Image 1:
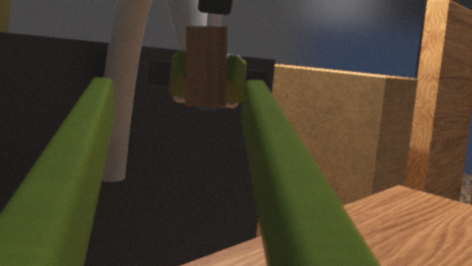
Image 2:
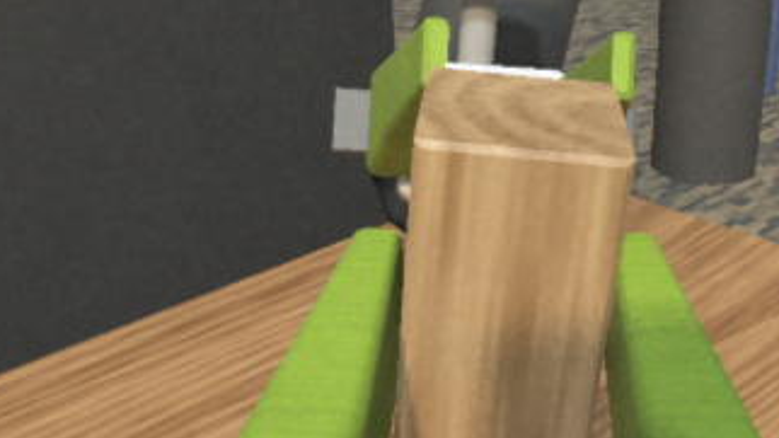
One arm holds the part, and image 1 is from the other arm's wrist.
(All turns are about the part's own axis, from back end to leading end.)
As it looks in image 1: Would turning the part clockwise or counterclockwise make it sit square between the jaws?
Clockwise
